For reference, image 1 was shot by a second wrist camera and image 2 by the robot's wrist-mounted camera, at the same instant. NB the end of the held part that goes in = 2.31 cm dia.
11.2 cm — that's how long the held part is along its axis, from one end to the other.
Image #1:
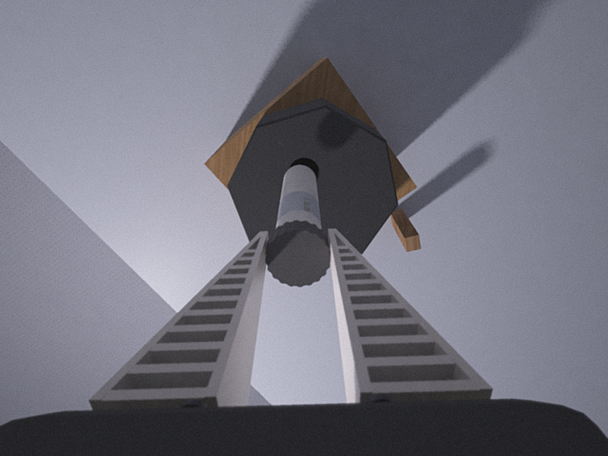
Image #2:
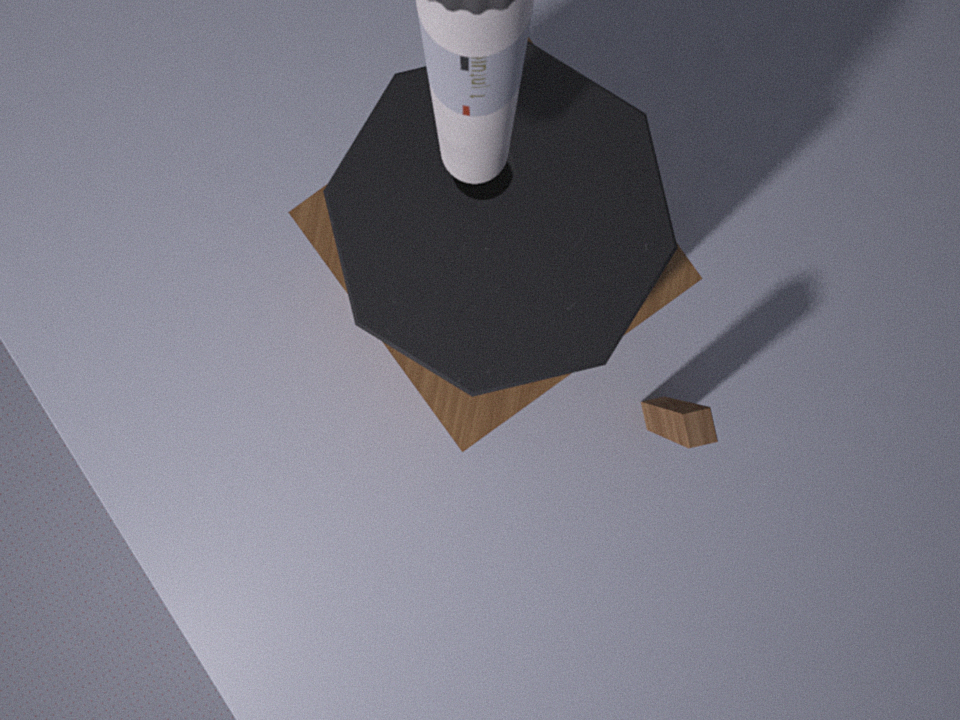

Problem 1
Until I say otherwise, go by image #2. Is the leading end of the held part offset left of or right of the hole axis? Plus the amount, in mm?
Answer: 3.0 mm left
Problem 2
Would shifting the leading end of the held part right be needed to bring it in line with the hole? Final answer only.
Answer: Yes
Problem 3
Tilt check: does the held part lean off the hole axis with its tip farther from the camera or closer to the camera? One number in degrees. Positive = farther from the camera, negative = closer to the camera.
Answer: 0
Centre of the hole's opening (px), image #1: [304, 173]
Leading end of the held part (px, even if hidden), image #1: [299, 180]
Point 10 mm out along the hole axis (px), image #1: [304, 177]
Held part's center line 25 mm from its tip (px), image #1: [299, 192]
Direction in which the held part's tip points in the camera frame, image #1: [0.00, -0.43, 0.90]
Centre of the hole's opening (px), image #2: [482, 168]
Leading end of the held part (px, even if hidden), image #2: [474, 150]
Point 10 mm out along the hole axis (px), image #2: [483, 159]
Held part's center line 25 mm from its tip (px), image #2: [474, 120]
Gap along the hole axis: 18.1 mm
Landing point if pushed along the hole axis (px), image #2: [474, 167]
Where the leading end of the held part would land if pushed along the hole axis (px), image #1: [300, 173]
